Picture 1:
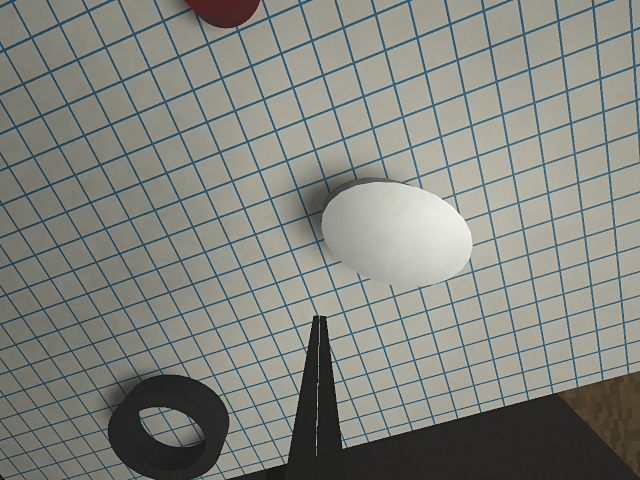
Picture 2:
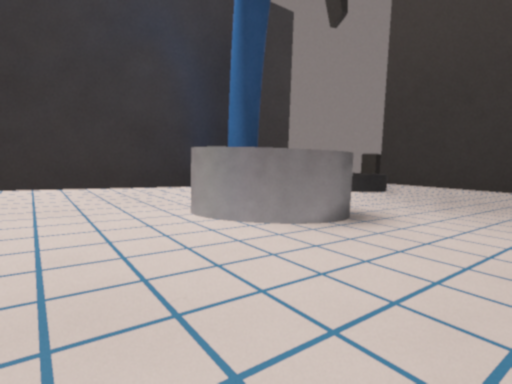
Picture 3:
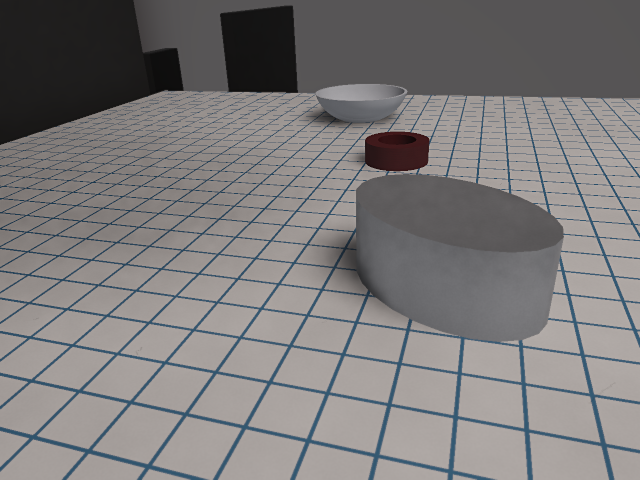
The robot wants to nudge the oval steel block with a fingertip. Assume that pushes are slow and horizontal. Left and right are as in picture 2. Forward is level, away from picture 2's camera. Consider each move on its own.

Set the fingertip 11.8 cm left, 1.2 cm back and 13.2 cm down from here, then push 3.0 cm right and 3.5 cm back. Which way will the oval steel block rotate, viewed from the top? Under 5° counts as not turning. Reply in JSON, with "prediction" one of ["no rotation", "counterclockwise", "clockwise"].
{"prediction": "counterclockwise"}

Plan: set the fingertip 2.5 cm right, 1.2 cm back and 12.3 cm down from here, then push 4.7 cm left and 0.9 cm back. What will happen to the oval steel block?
It slides along with almost no turn.

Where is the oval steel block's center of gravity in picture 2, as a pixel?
(270, 182)

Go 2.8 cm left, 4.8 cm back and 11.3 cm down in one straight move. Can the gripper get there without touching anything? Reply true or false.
false

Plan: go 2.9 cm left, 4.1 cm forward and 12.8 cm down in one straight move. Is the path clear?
Yes

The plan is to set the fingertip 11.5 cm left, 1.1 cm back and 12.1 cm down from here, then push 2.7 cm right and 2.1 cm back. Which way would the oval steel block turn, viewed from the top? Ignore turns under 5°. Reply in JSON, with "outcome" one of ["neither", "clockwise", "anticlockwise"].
{"outcome": "anticlockwise"}

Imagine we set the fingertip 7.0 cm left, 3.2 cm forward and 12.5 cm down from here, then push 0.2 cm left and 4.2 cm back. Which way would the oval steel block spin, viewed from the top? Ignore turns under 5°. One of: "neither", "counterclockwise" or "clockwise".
counterclockwise

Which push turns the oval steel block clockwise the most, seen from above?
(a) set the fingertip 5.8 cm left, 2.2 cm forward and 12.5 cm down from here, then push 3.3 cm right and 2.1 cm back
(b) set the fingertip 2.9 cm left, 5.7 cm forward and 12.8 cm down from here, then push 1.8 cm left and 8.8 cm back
(a)

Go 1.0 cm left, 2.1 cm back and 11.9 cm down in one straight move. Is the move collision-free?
No.
